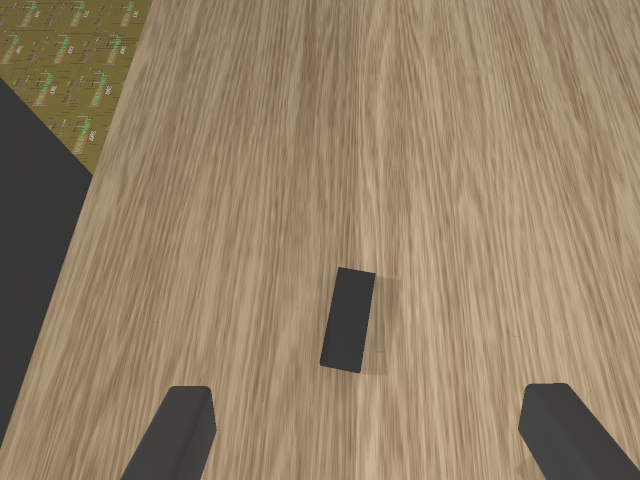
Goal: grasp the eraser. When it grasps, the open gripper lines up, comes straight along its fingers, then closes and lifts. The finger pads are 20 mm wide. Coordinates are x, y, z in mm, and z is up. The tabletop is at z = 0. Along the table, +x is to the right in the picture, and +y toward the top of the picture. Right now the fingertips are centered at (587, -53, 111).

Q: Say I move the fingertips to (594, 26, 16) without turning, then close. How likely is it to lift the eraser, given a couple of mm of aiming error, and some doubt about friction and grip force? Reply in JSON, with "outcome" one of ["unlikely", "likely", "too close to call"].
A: {"outcome": "too close to call"}

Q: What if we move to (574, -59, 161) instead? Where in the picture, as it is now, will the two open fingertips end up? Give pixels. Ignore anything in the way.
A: (86, 426) and (565, 424)

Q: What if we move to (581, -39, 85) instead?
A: (221, 373) and (469, 371)

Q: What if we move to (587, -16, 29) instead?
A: (262, 341) and (442, 339)
